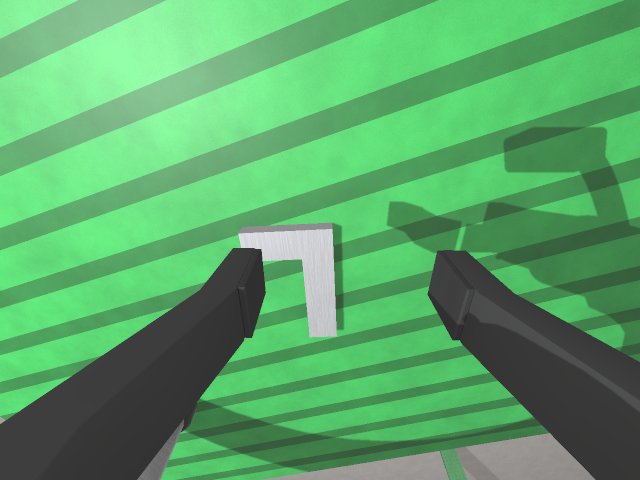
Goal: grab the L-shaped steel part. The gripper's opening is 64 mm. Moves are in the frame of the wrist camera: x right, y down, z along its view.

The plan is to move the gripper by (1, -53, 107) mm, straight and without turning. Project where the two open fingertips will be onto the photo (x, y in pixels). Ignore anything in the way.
(293, 187) and (376, 187)

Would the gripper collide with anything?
No.

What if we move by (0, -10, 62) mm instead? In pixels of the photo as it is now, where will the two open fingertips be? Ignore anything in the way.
(284, 243) and (390, 245)

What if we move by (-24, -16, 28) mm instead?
(226, 232) and (357, 234)
